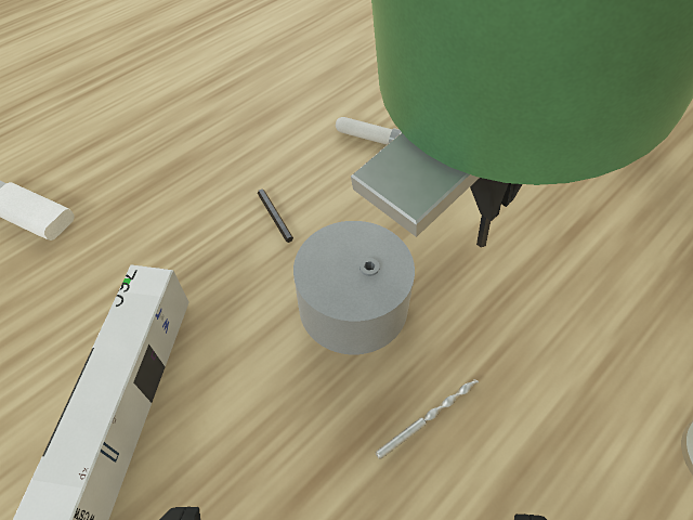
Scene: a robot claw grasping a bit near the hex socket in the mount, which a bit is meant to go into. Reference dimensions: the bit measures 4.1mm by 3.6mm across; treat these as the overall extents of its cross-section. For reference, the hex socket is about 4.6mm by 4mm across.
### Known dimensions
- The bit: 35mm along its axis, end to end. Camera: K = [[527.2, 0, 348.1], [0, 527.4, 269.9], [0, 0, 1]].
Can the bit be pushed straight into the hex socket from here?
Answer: Not yet. Swing the bit's rear end 5 degrees right and 7 degrees farther from the camera, pivoting on its tip. Twist it 2 degrees clockwise, as seen from its rear end. Move the bit 40.6 mm left and 15.1 mm closer to the camera. Then push it straight in.
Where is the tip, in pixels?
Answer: (481, 243)
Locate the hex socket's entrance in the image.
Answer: (369, 265)
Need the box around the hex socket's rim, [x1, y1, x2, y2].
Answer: [364, 261, 375, 270]
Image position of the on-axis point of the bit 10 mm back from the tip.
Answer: (484, 229)
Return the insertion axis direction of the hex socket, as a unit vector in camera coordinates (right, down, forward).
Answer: [0.00, 0.56, 0.83]
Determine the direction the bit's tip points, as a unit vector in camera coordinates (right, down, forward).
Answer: [0.12, 0.47, 0.87]
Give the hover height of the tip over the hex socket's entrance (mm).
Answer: 8.1
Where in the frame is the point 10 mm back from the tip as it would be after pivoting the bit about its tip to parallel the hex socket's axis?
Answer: (487, 227)
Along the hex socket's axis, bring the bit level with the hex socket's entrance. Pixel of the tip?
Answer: (477, 255)
